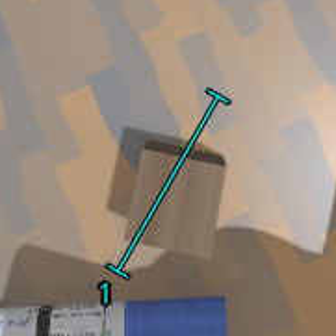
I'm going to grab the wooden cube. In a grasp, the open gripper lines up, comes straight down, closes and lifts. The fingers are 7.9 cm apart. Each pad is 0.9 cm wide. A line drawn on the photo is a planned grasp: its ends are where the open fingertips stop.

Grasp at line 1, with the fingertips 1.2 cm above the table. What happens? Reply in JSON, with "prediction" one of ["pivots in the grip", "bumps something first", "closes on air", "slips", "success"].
{"prediction": "success"}
